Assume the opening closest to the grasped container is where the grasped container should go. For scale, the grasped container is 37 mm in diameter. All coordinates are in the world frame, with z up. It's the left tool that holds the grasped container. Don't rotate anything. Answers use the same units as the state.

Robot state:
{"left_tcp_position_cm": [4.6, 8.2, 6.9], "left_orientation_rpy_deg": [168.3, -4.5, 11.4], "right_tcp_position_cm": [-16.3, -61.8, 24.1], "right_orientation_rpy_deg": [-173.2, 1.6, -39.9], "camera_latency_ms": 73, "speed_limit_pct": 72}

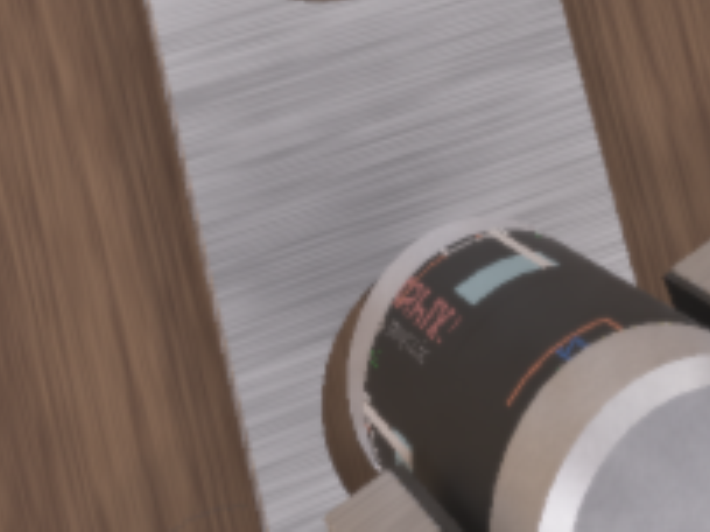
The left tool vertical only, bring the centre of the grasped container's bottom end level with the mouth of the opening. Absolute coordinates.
[4.6, 8.2, 3.9]
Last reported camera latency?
73 ms
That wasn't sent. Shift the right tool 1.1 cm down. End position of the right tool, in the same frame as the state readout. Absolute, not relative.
[-16.3, -61.8, 23.0]
